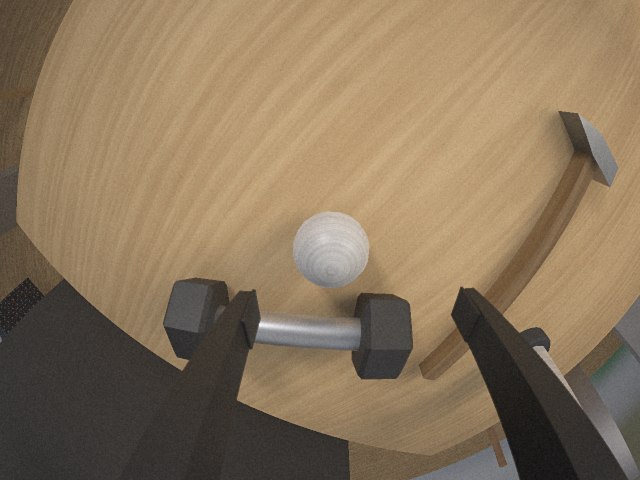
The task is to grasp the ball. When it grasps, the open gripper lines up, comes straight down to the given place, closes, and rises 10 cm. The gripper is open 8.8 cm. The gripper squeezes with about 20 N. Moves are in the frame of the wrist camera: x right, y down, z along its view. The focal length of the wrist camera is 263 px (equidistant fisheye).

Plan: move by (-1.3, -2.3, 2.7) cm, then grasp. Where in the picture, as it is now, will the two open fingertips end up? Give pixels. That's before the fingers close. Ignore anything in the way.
(245, 247) and (411, 248)

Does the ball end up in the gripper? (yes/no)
no
